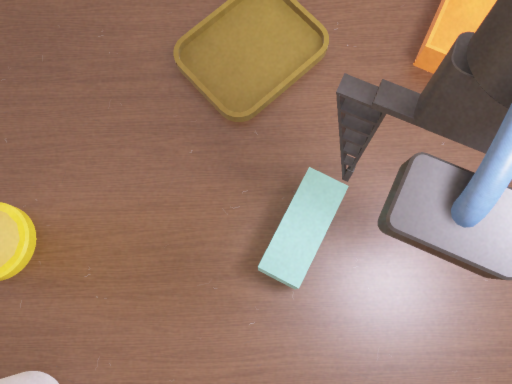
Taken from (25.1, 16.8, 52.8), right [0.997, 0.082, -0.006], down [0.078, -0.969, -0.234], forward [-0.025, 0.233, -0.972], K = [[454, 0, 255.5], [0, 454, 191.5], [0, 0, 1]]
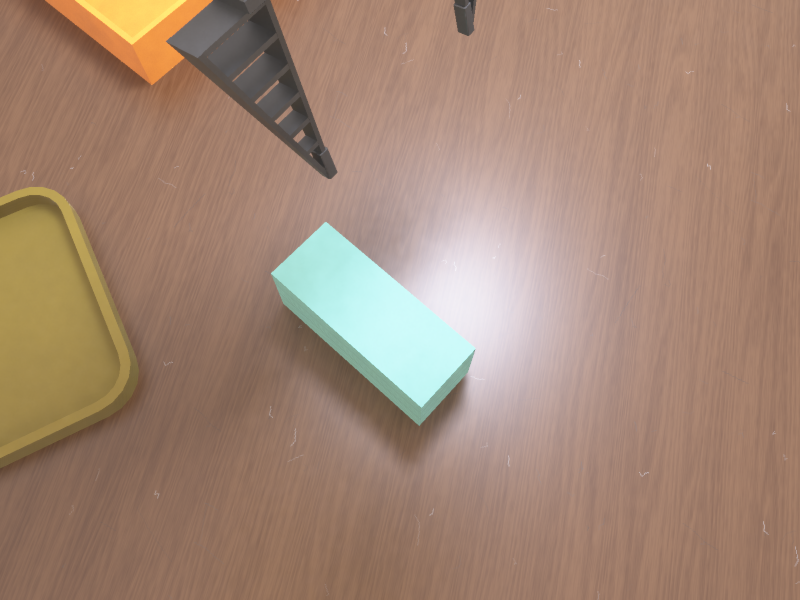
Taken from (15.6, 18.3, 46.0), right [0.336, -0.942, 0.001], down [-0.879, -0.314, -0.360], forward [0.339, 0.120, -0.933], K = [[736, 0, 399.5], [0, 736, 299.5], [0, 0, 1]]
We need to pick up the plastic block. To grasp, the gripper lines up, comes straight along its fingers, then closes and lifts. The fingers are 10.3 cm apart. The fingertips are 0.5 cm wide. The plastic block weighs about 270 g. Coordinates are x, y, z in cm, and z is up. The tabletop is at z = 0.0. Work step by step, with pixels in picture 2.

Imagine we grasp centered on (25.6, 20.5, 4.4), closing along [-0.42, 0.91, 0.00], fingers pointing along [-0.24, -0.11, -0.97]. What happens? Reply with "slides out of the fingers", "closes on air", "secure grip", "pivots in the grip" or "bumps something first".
Open fingertips: (333, 402) and (511, 387)
Their height above the table: 4.4 cm
Way in: clear.
The fingers overlap it by 0.8 cm from their tips.
They meet a corner or a slope.
That's too steep for friction to hold.
Answer: slides out of the fingers
